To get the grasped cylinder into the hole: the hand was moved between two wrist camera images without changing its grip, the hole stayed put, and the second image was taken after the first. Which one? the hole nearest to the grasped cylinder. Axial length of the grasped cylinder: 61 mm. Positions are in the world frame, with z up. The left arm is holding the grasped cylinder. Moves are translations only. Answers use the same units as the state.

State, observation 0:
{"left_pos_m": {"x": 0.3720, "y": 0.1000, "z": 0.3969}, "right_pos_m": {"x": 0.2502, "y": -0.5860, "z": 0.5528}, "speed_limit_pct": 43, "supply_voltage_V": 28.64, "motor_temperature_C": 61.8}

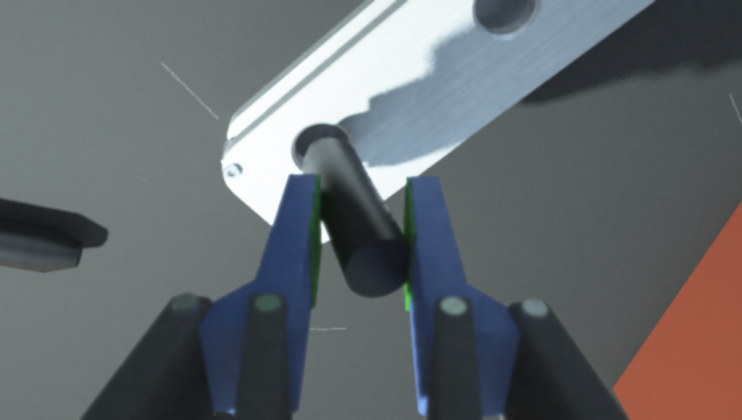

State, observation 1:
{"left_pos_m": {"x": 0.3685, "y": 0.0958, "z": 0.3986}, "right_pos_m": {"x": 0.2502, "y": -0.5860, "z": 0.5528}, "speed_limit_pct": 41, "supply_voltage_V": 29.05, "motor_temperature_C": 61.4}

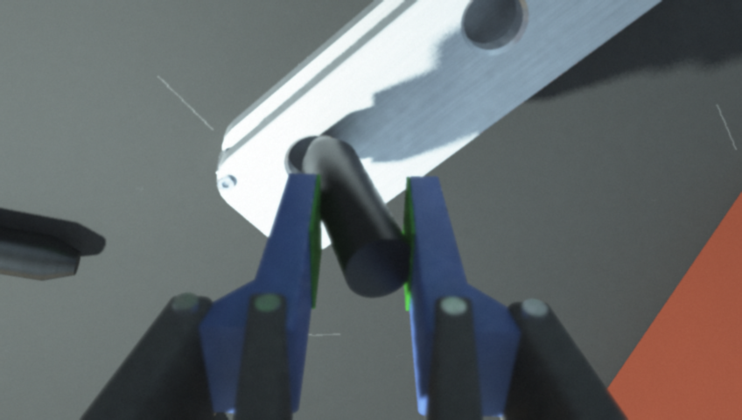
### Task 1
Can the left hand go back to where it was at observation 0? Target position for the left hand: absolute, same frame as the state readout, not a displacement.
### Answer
{"x": 0.3720, "y": 0.1000, "z": 0.3969}
